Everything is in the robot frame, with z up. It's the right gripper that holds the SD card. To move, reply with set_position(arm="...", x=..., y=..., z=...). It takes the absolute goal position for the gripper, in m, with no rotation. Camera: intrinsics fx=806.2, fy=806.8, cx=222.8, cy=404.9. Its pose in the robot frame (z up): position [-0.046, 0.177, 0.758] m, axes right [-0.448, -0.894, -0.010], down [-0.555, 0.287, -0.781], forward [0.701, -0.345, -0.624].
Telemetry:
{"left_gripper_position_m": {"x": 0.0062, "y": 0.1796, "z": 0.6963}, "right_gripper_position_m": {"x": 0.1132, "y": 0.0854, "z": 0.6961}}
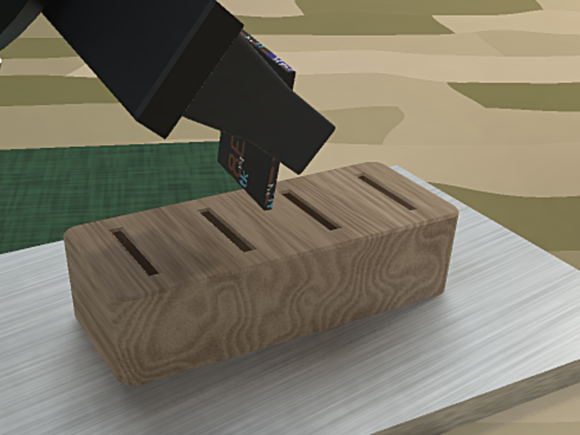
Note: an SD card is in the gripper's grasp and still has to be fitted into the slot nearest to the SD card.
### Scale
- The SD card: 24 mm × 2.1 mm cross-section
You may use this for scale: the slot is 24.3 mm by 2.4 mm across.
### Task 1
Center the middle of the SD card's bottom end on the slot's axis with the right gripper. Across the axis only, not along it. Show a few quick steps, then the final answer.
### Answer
Now at {"x": 0.1132, "y": 0.0854, "z": 0.6961}
Move by {"x": -0.0001, "y": 0.0049, "z": 0.0000}
x: 0.1132 - 0.0001 = 0.1131
y: 0.0854 + 0.0049 = 0.0903
z: 0.6961 + 0.0000 = 0.6961
=> set_position(arm="right", x=0.1131, y=0.0903, z=0.6961)
